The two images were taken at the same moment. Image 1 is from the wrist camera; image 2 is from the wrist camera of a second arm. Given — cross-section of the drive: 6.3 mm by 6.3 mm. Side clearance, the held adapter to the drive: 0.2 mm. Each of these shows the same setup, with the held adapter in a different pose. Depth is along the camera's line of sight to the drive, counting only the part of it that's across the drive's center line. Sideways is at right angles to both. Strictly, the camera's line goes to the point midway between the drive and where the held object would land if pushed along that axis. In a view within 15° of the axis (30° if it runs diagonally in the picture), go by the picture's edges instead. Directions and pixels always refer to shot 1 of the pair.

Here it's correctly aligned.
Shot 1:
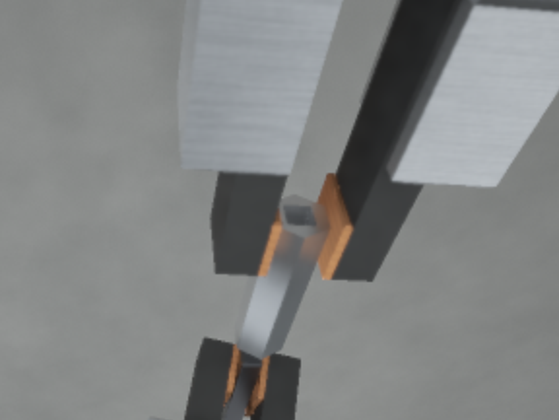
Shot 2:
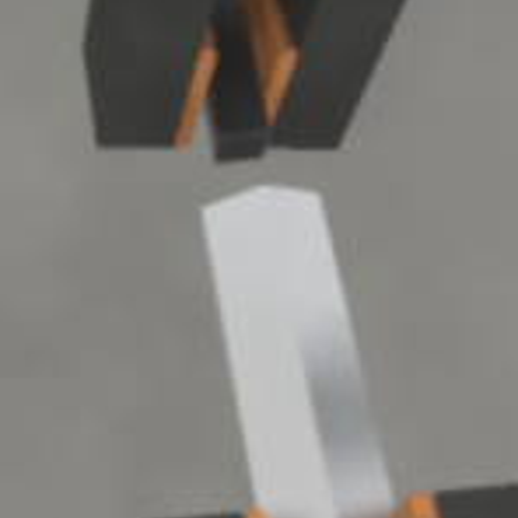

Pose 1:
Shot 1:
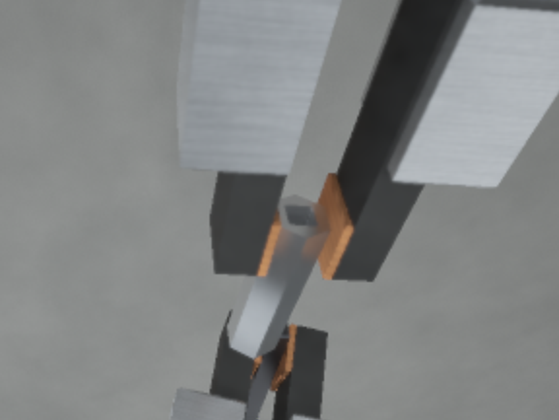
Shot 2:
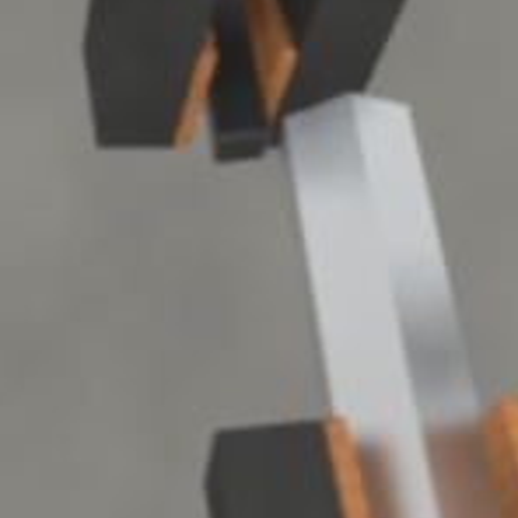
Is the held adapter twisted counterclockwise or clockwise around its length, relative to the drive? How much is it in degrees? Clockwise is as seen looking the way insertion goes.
2° counterclockwise
